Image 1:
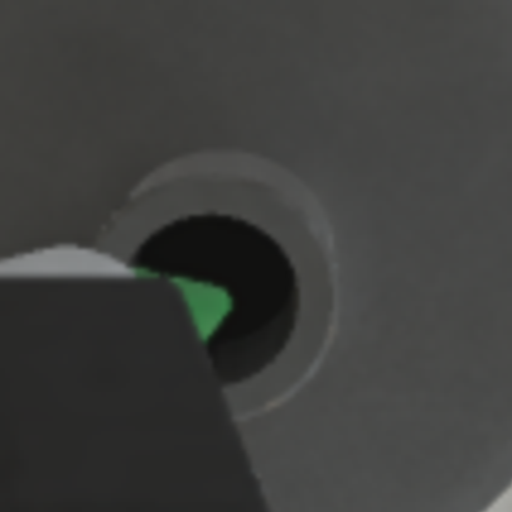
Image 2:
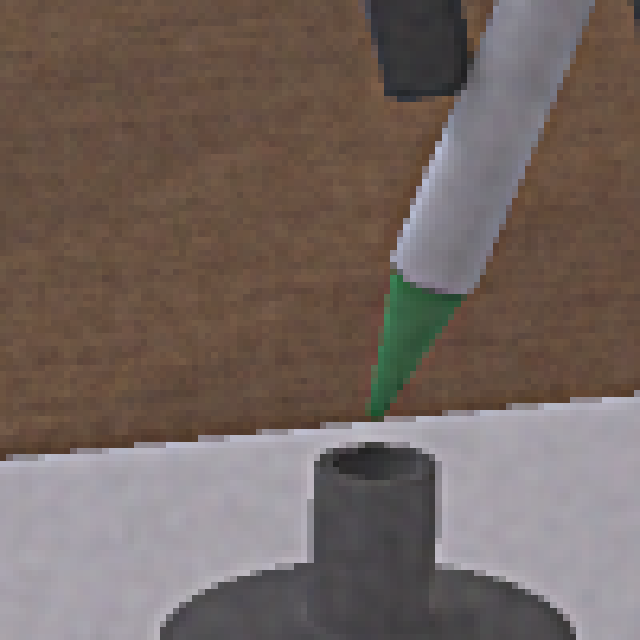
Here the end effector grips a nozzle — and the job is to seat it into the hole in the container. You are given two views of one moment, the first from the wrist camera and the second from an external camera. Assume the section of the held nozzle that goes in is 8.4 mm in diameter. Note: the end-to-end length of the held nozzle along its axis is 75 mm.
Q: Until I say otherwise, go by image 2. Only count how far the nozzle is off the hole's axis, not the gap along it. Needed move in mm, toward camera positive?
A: -0.7 mm
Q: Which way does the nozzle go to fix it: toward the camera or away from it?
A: Away from the camera, 0.7 mm.
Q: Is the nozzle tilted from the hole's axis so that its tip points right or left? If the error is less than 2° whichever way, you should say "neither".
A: Left
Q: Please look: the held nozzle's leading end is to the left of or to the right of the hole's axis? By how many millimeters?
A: 0.5 mm left
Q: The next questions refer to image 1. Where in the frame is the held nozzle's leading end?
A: [213, 302]
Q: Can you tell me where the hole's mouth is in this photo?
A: [208, 301]
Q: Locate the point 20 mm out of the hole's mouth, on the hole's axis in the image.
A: [193, 358]
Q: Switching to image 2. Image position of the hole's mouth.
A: [376, 463]
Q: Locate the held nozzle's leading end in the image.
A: [374, 416]
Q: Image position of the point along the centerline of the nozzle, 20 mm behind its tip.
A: [440, 257]
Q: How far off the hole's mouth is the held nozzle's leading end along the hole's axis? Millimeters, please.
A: 5.9 mm
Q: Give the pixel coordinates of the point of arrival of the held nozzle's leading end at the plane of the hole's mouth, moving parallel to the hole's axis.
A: [372, 465]
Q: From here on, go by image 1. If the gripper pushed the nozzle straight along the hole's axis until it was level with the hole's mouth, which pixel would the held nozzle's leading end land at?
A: [217, 288]
